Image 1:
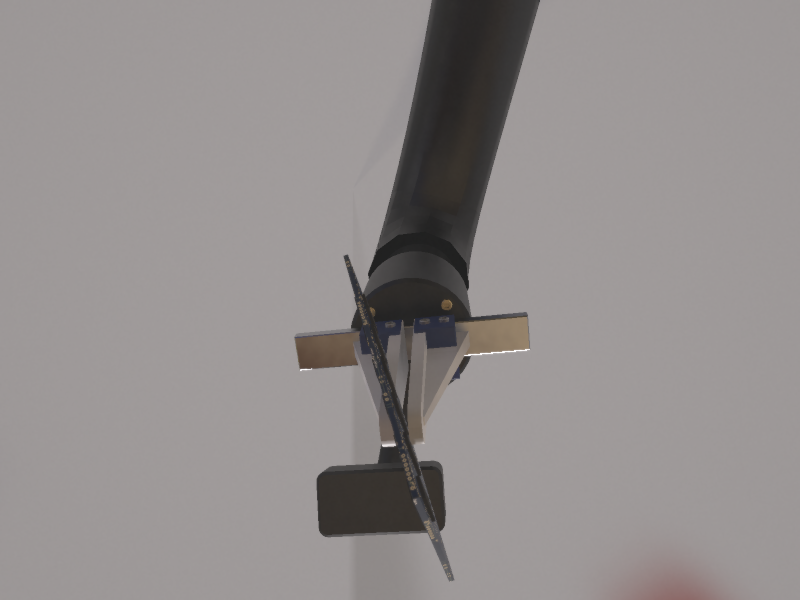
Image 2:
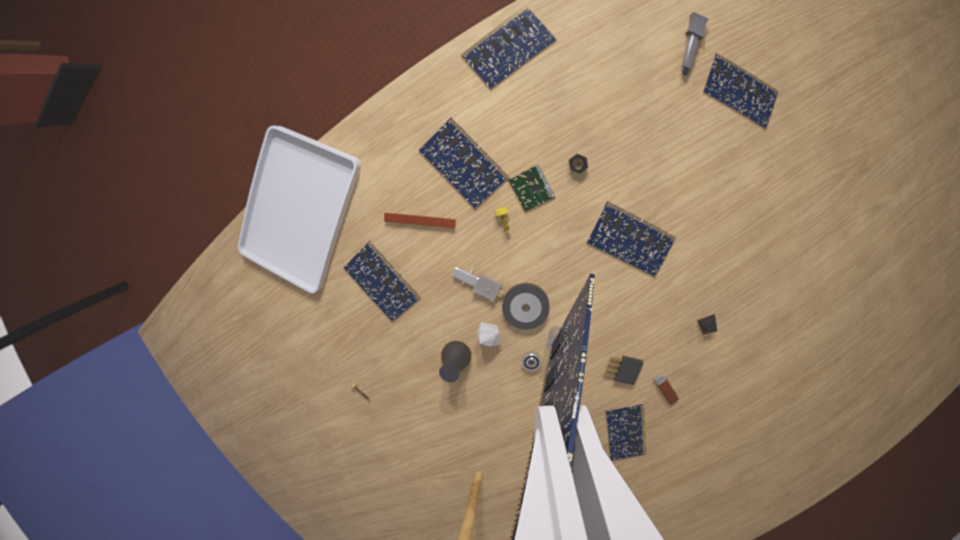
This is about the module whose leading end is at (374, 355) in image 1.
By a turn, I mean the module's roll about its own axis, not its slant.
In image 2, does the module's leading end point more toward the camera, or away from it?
away

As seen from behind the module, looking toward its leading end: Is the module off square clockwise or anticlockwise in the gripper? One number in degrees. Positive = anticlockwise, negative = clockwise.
-13.2
